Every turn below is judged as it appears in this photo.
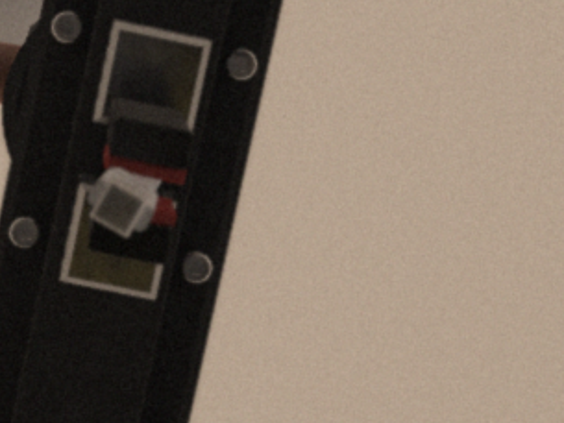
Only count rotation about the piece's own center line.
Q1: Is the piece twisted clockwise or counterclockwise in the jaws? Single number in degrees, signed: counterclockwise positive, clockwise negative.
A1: -17
